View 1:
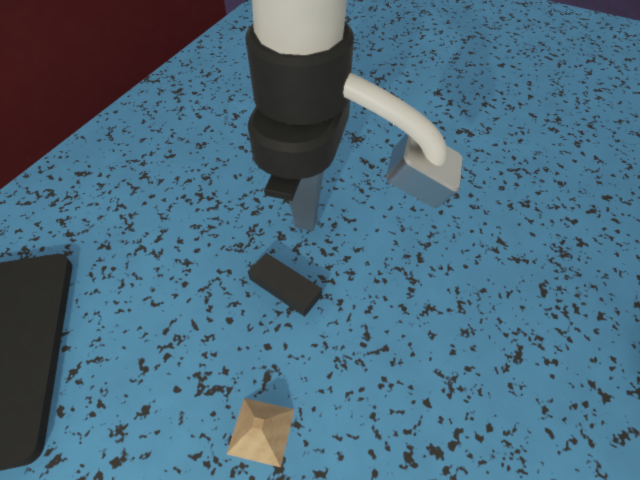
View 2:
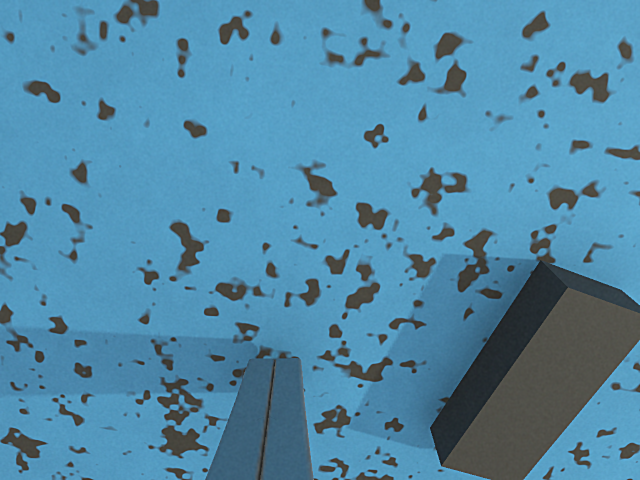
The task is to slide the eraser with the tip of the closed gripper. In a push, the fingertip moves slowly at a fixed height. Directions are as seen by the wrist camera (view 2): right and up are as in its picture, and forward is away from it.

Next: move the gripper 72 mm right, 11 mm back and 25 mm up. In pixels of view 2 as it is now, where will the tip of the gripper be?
[596, 284]

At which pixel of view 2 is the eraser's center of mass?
[528, 380]

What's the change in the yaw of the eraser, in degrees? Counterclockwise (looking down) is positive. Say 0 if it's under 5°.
-29

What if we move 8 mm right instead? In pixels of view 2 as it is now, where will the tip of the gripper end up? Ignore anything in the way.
[310, 381]

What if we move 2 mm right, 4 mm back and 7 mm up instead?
[285, 356]
